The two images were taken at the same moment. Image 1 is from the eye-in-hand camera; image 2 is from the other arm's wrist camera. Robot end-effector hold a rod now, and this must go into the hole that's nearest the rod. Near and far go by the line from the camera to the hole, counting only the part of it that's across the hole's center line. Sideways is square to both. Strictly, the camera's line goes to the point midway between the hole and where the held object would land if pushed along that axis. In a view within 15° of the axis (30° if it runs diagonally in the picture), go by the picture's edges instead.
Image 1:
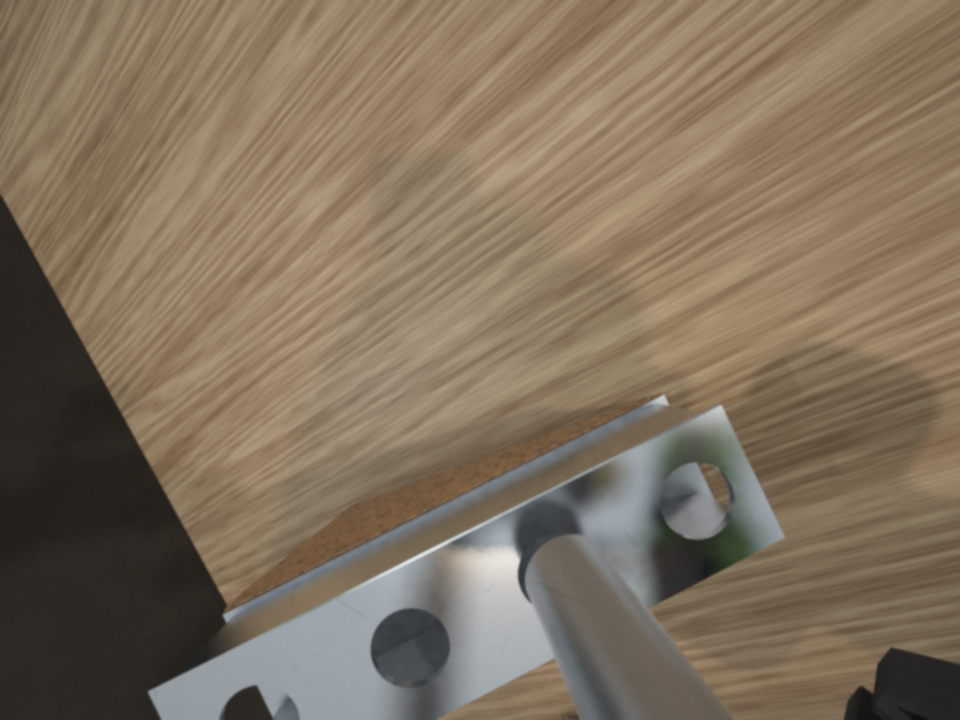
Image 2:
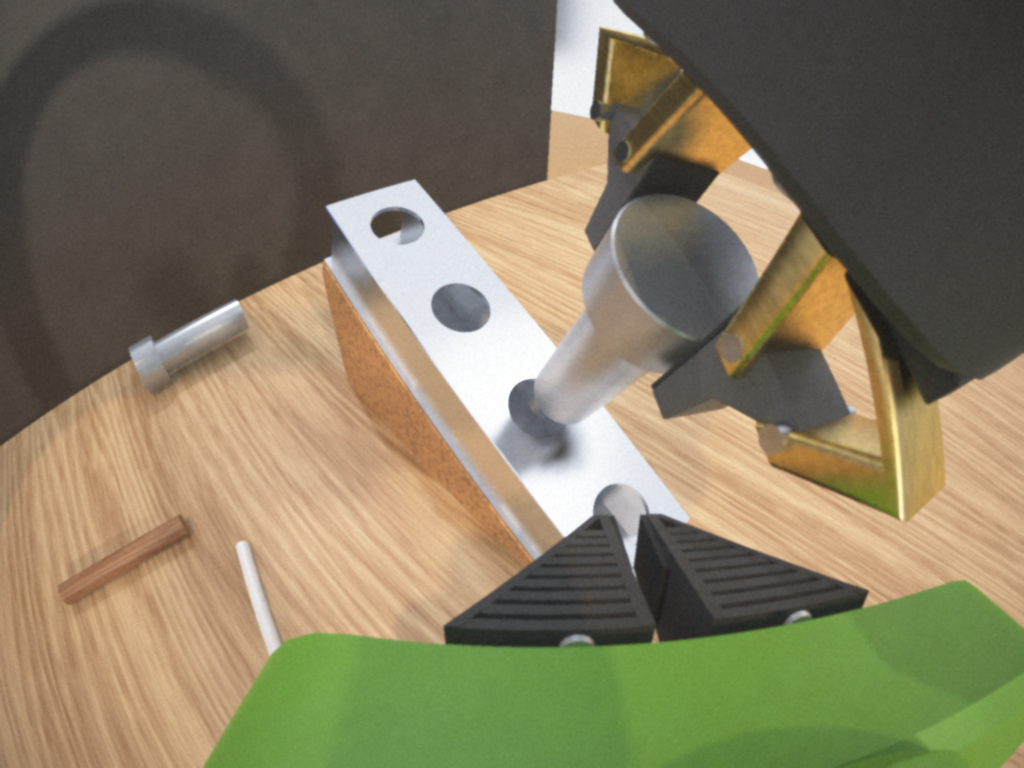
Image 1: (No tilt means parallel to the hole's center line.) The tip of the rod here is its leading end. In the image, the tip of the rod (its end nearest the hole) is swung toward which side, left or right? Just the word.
left
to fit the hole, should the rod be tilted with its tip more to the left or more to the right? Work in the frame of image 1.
right
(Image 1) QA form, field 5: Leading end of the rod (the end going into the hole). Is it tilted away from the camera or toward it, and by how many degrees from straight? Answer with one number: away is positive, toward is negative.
-11°
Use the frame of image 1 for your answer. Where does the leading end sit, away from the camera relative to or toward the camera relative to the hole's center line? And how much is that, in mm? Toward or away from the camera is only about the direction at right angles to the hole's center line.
toward, 5 mm
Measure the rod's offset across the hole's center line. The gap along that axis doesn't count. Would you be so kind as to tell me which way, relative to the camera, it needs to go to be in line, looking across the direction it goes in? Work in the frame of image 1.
Away from the camera
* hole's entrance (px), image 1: (556, 573)
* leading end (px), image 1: (566, 574)
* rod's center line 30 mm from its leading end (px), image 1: (629, 681)
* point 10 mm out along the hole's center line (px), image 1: (564, 593)
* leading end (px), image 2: (566, 391)
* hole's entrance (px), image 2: (538, 407)
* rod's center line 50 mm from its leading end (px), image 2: (627, 329)
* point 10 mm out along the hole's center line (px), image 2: (549, 394)
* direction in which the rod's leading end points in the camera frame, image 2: [-0.20, 0.32, 0.93]
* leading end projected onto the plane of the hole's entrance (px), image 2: (553, 405)
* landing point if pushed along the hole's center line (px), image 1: (556, 553)
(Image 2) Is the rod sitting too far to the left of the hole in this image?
No
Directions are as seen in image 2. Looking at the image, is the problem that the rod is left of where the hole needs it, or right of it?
It's right of it.
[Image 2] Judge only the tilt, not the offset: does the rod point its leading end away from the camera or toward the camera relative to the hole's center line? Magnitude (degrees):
away, 12°
